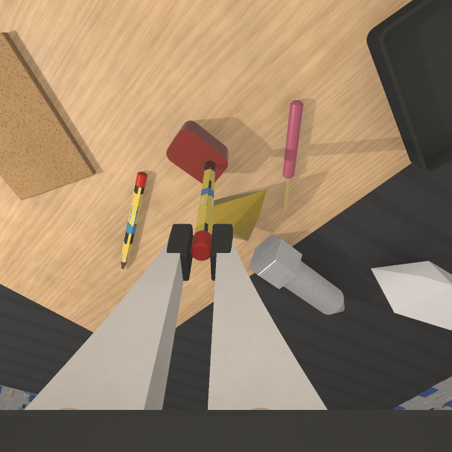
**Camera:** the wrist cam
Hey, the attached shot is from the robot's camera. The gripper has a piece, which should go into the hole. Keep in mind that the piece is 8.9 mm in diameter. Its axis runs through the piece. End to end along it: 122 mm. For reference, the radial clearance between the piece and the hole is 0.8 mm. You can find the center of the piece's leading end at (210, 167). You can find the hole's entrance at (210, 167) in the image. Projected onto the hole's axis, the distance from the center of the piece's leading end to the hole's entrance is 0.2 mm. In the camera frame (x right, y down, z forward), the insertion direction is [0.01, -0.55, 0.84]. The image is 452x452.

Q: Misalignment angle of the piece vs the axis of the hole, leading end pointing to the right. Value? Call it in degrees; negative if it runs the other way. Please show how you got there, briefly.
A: Leading end at (210, 167)
50 mm back along its center line: (207, 190)
If it were straight, that would be at (205, 197)
The difference has a component of 1.6 px to the right
At about 1.59 px/mm, that's 1.6 / 1.59 = 1.0 mm
Its tail end leans asin(1.0 / 50) = 1° that way, so its leading end points to the left
=> -1

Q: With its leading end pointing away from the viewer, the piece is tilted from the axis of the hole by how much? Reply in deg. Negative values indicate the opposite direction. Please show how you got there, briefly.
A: If it were straight, the piece would be seen about 22° from end-on
It's seen about 17° from end-on
Its tail end leans 22 - 17 = 5° toward the viewer, so its leading end points away from the viewer
=> 5

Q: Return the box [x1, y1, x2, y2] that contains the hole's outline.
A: [203, 160, 216, 173]

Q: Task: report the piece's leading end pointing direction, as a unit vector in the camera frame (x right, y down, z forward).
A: [-0.03, -0.47, 0.88]

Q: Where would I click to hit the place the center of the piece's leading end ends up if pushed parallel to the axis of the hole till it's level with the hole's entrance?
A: (210, 167)
